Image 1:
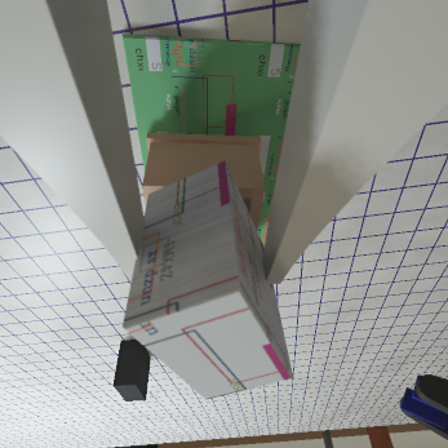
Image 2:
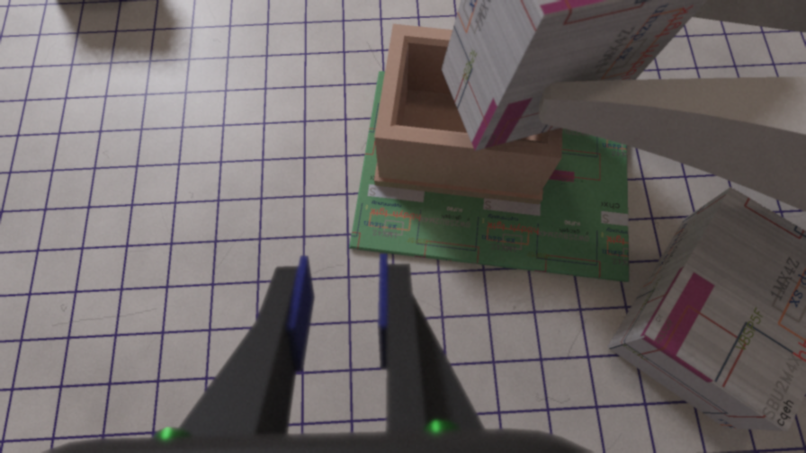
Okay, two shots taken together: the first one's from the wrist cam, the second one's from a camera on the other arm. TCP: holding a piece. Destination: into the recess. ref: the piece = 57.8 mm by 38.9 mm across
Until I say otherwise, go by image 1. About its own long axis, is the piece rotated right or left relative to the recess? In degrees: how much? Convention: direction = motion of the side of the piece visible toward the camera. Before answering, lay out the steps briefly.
Across its leading end, its midline runs from (180, 237) to (247, 211)
Matched to the recess, that would run from (175, 224) to (249, 225)
So it's rolled about 26° left
So: left, 26 degrees

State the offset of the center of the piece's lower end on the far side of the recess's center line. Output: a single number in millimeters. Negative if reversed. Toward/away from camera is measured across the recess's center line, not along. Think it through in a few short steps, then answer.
Image 1: leading end at (212, 224), recess at (204, 245)
Image 2: leading end at (521, 93), recess at (473, 87)
Let g be the gap along the axis, d the offset away from image 1's camera, and s the offset to the right in image 1
s ≈ 4.6 mm
In image 1 it looks -10.4 mm out along the axis: 0.7 g + 0.71 d - 0.01 s = -10.4
In image 2 it looks 20.3 mm across the axis (right is positive): -0.99 d + 0.11 s = 20.3
Solving: g = 5.5 mm, d = -20.0 mm
So: -20.0

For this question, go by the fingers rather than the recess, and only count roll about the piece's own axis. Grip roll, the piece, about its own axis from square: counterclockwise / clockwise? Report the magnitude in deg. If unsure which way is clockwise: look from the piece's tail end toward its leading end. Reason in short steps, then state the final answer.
Across its leading end, its midline runs from (180, 237) to (247, 211)
Square in the fingers, that would run from (175, 224) to (249, 225)
So it's rolled about 26° counterclockwise
So: counterclockwise, 26 degrees

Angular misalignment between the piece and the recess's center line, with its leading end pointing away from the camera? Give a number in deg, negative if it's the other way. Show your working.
If it were straight, the piece would be seen about 41° from end-on
It's seen about 36° from end-on
Its tail end leans 41 - 36 = 5° towards the camera, so its leading end points away from the camera
So: +5
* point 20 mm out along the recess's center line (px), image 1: (204, 272)
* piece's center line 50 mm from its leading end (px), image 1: (216, 297)
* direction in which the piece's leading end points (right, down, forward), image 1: [-0.06, -0.73, 0.68]
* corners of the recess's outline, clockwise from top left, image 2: (408, 39), (546, 53), (543, 138), (395, 122)
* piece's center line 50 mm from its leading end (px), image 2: (569, 9)
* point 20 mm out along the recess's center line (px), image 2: (479, 57)
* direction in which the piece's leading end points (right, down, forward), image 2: [-0.09, 0.31, 0.95]
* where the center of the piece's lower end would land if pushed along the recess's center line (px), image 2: (519, 101)
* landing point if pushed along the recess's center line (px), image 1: (212, 217)

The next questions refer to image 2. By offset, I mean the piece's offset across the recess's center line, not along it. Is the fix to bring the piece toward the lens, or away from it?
Away from the lens, 0.8 mm.
